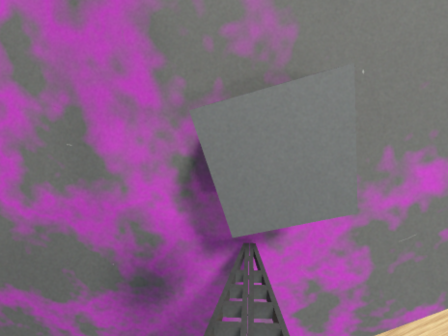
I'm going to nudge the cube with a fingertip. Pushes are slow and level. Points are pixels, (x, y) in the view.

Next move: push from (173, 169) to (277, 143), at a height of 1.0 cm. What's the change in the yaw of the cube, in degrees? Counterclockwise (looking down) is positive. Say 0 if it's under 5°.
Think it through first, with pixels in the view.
In the view, it goes mostly right.
The center of mass is at (275, 150). Projected to the push's height, it's at (273, 143).
The push's line passes through the center of mass.
Pushing right, through the center of mass, slides it with almost no turn.
Answer: 0
